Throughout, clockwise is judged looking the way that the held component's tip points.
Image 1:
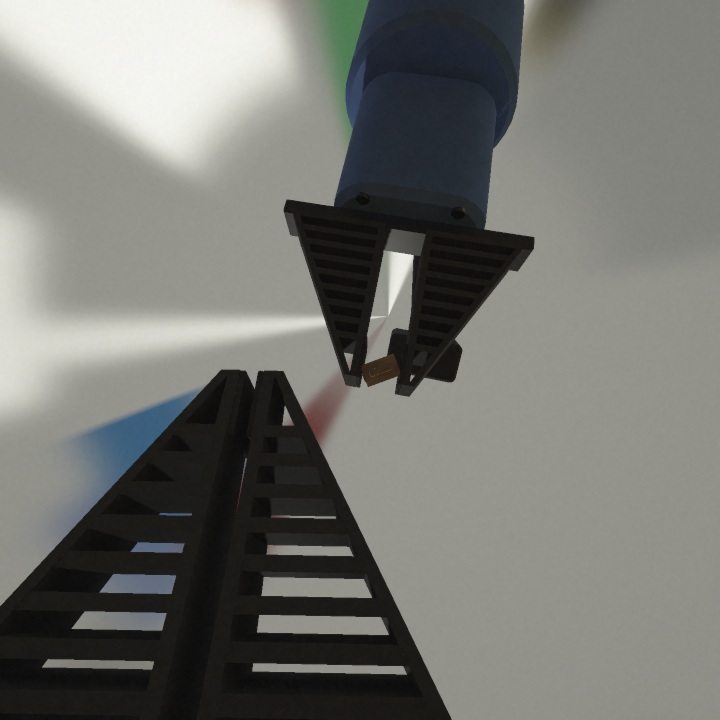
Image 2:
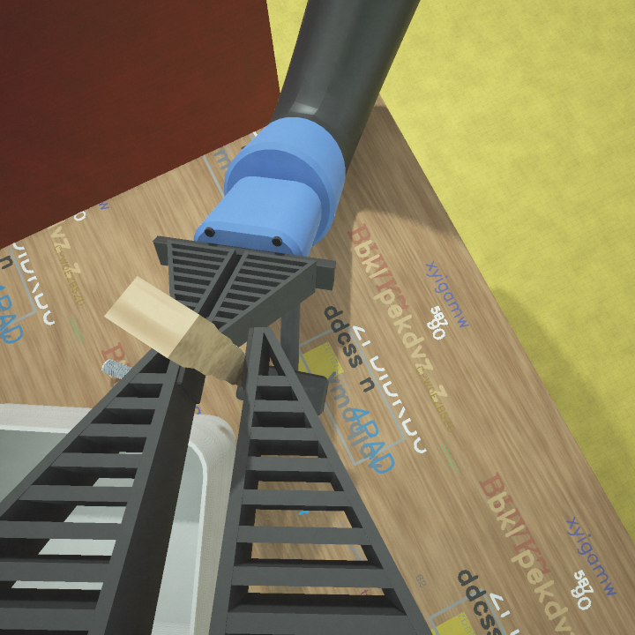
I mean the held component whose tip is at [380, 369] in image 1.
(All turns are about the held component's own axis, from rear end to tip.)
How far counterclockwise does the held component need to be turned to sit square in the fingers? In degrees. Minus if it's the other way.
30.3
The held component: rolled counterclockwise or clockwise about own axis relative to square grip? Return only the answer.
clockwise
